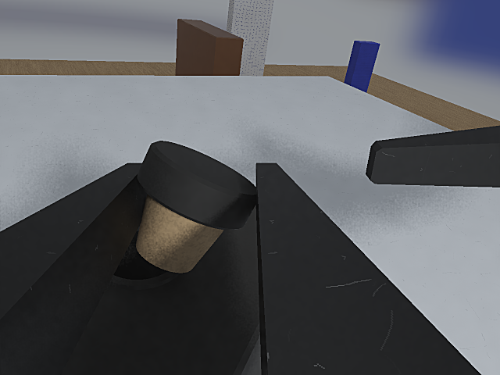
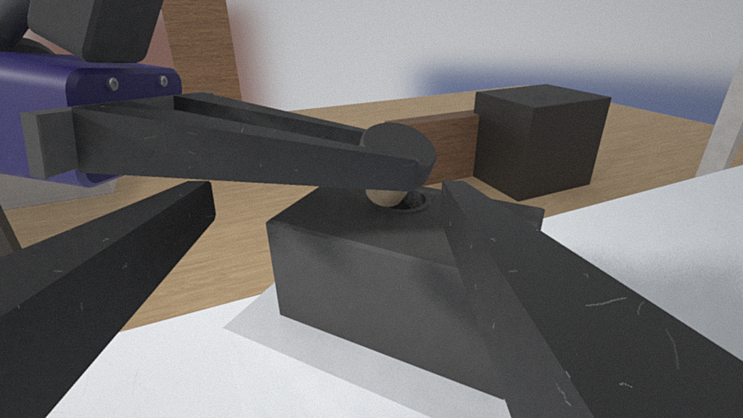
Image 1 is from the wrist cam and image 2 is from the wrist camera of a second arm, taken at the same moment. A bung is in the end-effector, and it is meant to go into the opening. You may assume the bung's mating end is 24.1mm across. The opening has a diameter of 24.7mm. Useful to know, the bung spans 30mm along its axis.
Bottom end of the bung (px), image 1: [165, 254]
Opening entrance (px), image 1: [140, 253]
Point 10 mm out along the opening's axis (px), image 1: [140, 228]
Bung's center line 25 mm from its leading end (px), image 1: [201, 181]
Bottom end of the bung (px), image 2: [384, 192]
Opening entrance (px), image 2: [401, 198]
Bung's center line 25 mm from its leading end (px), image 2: [397, 153]
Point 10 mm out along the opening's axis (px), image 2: [402, 180]
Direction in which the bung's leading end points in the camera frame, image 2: [-0.21, 0.65, 0.73]
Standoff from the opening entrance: 7.6 mm
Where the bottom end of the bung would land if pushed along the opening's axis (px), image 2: [384, 206]
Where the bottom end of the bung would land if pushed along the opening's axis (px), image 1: [164, 273]
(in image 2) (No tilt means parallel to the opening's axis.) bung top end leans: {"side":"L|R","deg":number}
{"side":"R","deg":14}
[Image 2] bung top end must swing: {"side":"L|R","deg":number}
{"side":"L","deg":14}
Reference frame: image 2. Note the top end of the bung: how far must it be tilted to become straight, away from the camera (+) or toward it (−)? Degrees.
21°
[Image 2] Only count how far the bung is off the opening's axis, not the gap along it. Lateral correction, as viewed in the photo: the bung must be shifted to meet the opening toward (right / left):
Right
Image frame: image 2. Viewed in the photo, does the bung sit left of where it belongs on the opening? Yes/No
Yes
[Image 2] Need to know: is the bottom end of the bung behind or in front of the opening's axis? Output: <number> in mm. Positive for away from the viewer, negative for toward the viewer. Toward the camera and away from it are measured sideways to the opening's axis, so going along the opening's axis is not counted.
-9.0
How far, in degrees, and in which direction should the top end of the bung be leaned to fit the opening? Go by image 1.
22° to the left
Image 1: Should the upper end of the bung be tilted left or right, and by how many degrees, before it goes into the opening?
Left, 22 degrees
